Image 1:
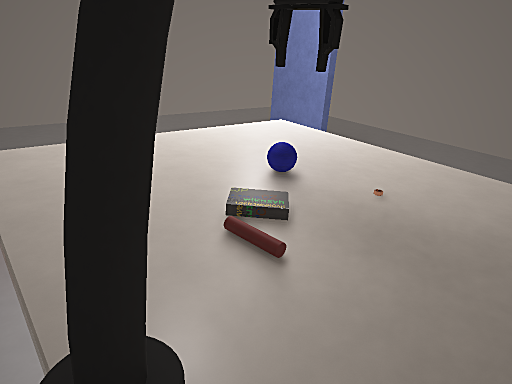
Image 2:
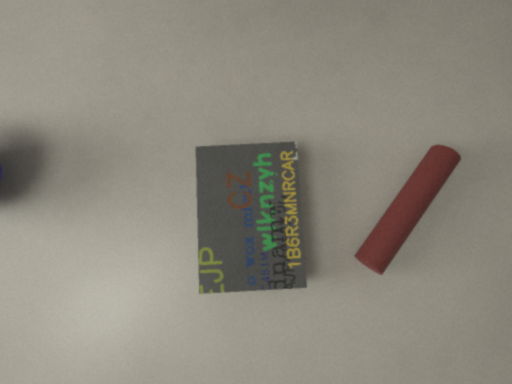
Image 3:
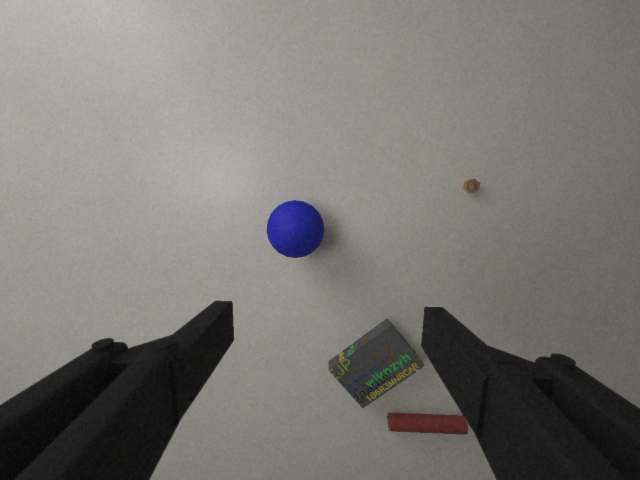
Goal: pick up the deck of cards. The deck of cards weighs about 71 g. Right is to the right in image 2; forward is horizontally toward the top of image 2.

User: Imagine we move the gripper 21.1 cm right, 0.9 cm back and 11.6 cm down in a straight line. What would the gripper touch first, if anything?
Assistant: Nothing
